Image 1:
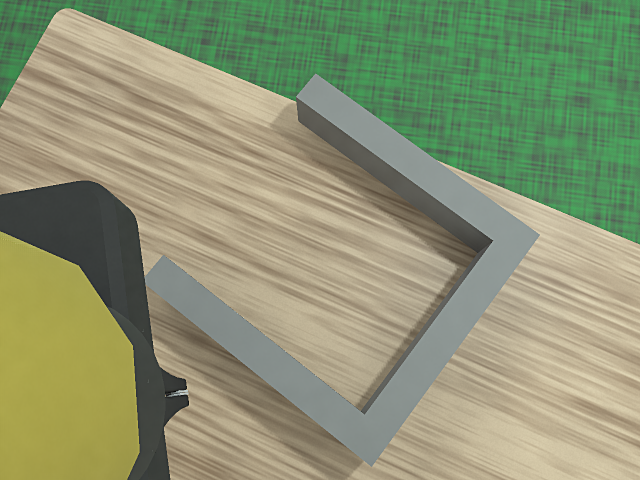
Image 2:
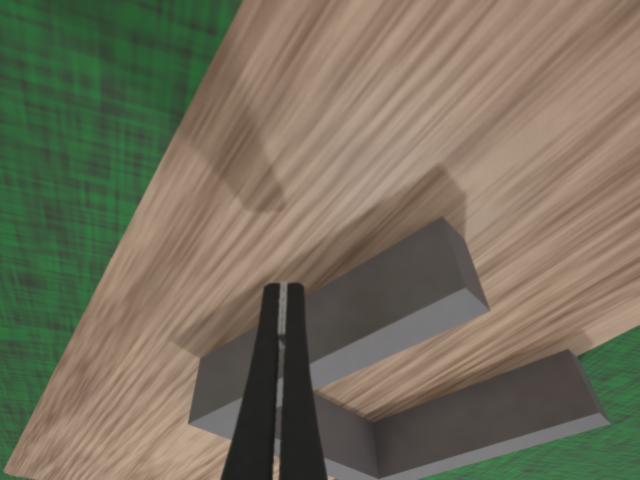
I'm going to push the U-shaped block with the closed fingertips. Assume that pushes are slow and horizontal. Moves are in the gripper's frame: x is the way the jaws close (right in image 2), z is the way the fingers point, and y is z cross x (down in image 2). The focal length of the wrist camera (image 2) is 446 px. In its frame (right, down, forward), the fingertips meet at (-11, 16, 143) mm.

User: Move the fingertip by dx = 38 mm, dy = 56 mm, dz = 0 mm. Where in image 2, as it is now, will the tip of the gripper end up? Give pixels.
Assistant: (384, 374)

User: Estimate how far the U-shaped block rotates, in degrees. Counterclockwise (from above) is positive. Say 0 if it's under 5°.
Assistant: -10
